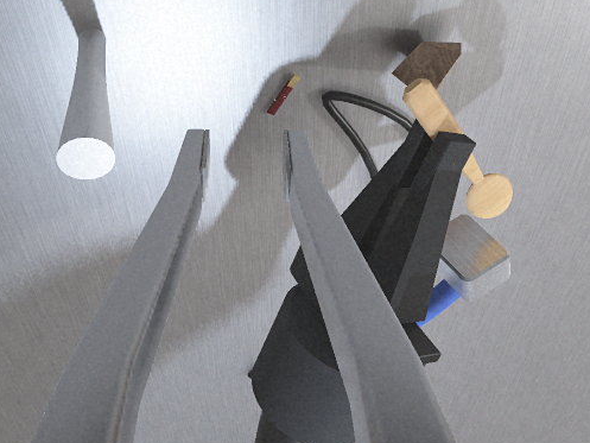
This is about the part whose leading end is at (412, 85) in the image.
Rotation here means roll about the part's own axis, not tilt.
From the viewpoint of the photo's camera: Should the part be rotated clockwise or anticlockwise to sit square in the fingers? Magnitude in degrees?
Anticlockwise, 7°
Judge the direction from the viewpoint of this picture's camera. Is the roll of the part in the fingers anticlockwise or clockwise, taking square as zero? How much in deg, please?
Clockwise, 7°
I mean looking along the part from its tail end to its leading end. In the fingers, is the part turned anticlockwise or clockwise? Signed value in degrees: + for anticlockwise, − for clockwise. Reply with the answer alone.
+7
